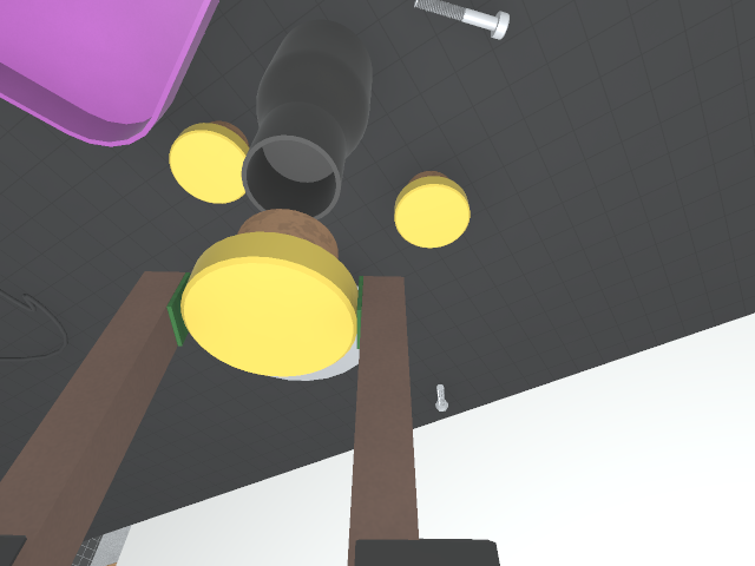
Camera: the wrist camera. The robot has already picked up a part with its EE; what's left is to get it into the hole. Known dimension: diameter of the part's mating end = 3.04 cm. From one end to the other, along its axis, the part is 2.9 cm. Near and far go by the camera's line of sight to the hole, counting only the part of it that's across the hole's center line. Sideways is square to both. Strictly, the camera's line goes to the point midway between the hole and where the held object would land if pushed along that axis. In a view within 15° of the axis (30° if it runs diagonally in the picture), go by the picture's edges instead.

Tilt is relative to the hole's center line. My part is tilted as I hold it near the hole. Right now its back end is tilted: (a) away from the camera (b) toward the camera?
a

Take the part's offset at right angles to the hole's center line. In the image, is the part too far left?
No

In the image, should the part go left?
Yes

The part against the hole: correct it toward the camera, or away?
away

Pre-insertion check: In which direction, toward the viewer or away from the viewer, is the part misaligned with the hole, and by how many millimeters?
Toward the viewer, 3 mm

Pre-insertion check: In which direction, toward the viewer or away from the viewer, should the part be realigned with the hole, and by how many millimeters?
Away from the viewer, 3 mm
